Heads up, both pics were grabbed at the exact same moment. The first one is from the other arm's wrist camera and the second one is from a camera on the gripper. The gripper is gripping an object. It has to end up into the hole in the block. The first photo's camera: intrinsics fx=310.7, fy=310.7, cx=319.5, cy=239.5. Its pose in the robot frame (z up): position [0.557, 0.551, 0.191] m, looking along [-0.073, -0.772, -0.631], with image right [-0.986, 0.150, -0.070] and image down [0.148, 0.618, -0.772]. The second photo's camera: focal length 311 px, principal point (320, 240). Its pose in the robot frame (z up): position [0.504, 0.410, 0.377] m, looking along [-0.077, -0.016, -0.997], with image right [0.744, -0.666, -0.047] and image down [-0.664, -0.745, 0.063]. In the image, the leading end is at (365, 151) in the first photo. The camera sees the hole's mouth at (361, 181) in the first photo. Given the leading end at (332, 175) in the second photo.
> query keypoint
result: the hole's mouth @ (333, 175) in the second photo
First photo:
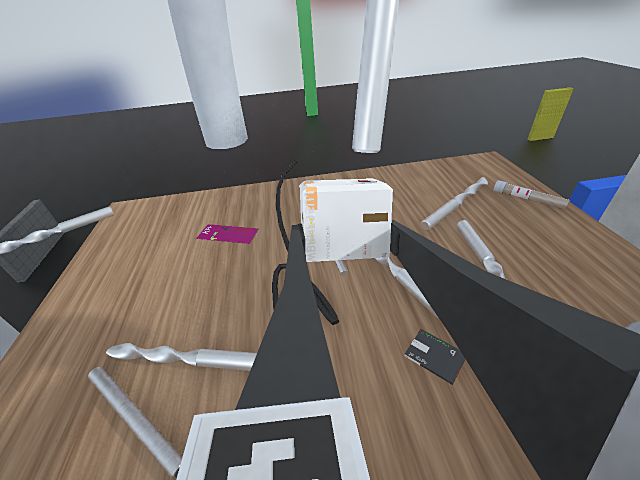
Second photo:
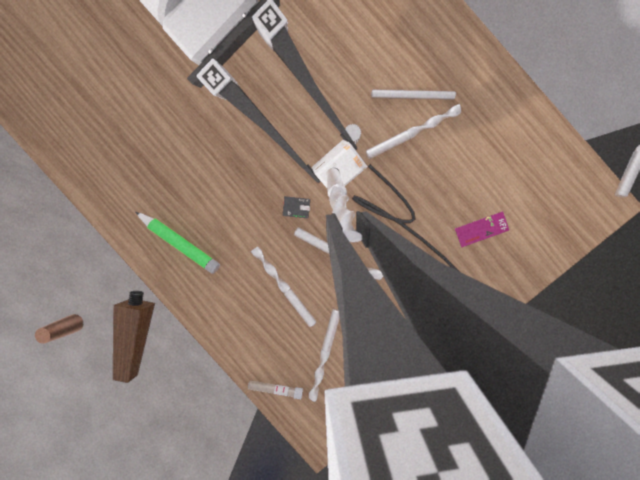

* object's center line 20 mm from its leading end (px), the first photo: (371, 96)
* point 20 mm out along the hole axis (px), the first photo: (362, 131)
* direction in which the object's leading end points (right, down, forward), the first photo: [-0.07, 0.94, 0.34]
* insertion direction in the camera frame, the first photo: [0.02, 0.95, 0.30]
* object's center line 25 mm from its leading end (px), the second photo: (334, 183)
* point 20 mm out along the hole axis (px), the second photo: (338, 181)
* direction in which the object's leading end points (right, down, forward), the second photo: [-0.03, -0.41, 0.91]
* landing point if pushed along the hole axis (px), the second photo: (329, 172)
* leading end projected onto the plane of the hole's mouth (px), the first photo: (364, 183)
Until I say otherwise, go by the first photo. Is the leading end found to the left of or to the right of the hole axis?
right
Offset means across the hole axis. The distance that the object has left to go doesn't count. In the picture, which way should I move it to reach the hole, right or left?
left
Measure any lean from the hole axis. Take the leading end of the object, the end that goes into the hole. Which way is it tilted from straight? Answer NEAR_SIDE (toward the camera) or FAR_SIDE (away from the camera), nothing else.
FAR_SIDE
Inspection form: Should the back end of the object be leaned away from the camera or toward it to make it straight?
The back end should be leaned 2.0° away from the camera.
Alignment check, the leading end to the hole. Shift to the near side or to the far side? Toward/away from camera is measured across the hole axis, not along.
far side
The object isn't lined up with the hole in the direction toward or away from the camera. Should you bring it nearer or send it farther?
Farther
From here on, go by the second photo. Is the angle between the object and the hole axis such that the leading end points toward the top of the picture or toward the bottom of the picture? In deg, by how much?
0.5 degrees up
